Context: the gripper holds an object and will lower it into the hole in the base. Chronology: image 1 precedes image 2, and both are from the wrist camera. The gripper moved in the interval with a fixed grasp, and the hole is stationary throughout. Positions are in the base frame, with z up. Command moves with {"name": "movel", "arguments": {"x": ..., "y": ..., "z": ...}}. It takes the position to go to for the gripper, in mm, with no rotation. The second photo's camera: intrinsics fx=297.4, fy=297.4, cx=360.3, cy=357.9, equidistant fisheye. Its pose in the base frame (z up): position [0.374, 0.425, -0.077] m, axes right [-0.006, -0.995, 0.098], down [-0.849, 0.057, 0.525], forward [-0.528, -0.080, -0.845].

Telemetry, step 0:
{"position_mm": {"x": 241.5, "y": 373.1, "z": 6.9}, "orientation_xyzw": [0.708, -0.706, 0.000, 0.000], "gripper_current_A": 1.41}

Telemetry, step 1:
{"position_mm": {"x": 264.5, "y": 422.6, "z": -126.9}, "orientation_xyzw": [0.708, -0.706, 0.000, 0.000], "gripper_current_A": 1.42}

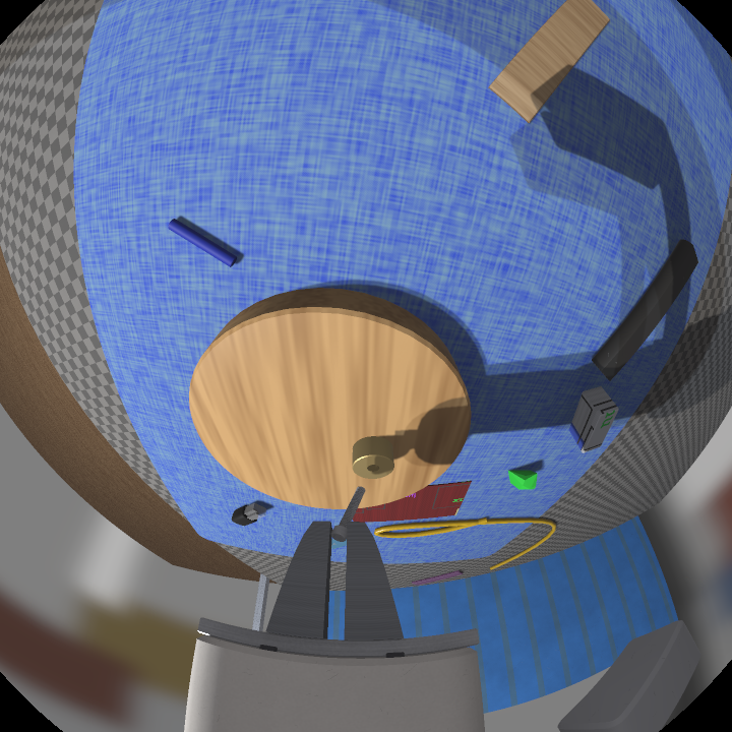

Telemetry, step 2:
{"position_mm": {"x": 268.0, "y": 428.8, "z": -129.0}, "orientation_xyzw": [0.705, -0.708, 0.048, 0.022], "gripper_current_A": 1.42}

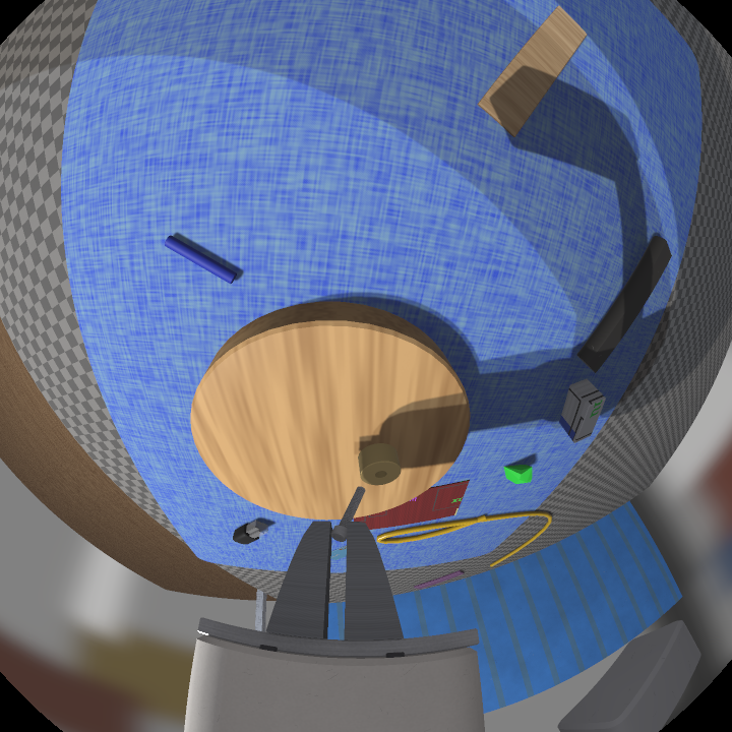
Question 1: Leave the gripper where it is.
{"name": "movel", "arguments": {"x": 268.0, "y": 428.8, "z": -129.0}}

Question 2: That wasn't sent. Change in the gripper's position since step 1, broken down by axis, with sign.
{"x": 3.5, "y": 6.2, "z": -2.1}

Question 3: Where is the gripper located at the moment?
{"x": 268.0, "y": 428.8, "z": -129.0}
